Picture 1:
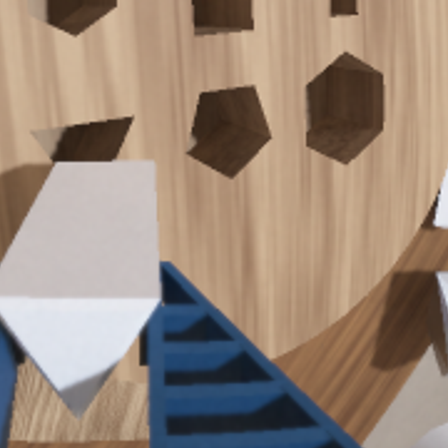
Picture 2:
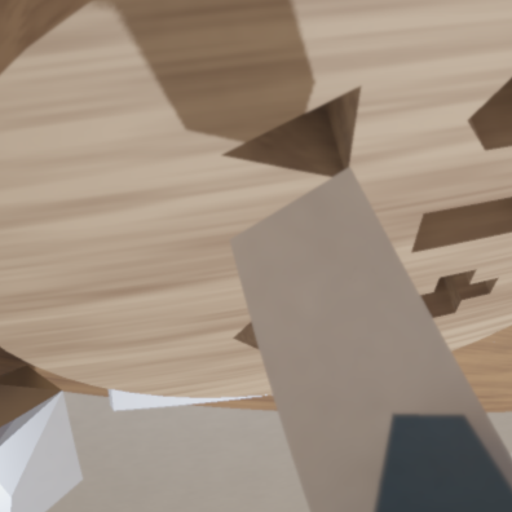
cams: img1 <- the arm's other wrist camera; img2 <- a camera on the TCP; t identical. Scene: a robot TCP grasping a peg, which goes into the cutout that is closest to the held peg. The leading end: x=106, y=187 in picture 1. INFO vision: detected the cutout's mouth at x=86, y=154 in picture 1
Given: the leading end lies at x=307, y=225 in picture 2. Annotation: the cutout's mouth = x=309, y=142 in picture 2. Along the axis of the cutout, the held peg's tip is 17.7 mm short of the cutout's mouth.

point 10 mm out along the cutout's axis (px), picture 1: x=96, y=162
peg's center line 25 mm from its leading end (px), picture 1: x=99, y=220
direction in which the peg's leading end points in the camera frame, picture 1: [0.02, -0.15, 0.99]
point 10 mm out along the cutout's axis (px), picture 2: x=321, y=186
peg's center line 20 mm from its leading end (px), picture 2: x=338, y=302
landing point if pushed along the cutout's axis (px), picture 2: x=287, y=145
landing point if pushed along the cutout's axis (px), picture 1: x=87, y=169

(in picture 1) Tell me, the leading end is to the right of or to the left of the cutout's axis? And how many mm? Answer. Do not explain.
right, 0.2 mm

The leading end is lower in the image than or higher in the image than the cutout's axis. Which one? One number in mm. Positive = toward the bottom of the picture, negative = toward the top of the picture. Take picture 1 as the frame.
4.4

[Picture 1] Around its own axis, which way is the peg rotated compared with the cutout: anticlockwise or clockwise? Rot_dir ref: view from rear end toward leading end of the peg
clockwise

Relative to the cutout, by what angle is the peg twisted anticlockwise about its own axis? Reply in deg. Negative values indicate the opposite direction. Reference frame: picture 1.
-3

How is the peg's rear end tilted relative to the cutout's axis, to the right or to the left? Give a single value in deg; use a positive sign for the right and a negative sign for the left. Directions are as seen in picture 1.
-21

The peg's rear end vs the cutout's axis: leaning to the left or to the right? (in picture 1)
left

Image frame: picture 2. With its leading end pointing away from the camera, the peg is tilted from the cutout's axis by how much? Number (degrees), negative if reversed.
20
